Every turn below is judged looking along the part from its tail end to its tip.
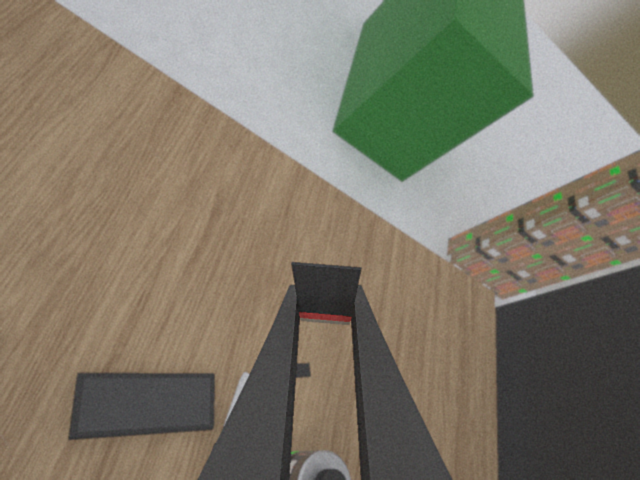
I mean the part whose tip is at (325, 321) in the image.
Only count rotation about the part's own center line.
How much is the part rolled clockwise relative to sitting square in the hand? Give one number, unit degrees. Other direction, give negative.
+5
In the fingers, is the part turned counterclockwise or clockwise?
Clockwise
